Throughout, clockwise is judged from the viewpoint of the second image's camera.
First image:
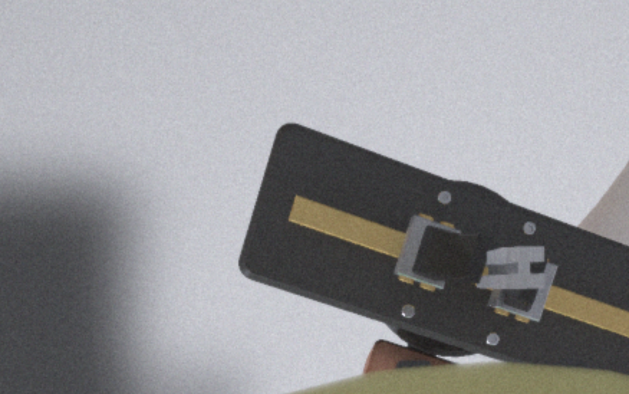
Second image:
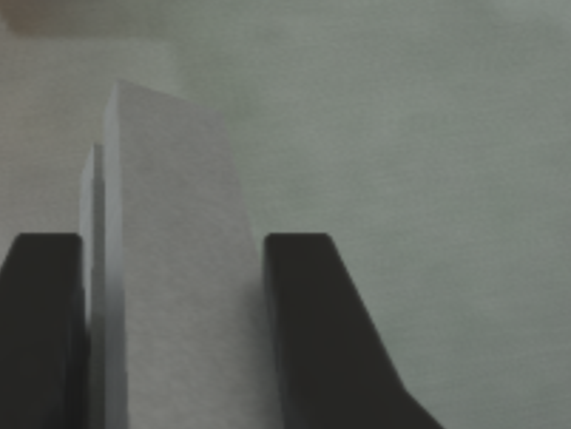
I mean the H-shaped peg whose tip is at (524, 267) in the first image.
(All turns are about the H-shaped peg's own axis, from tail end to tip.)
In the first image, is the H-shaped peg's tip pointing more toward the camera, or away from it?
Toward
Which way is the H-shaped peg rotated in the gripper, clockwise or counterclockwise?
Clockwise
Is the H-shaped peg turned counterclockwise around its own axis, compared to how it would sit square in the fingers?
No
